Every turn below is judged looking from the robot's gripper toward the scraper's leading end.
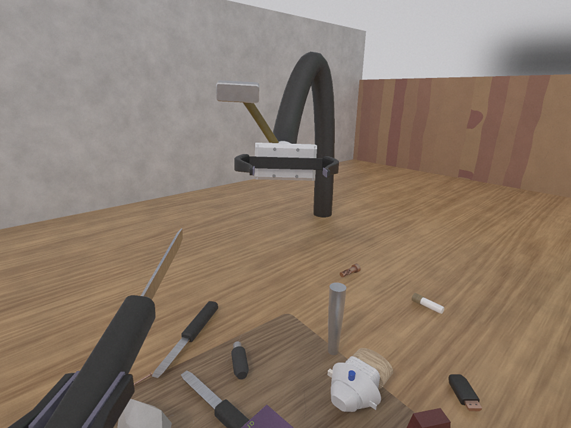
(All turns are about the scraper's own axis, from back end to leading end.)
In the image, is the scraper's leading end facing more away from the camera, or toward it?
Away
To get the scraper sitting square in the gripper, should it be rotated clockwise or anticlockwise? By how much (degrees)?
7.7° anticlockwise
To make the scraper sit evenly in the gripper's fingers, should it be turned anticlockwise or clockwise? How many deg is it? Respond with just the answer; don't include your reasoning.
7.7° anticlockwise
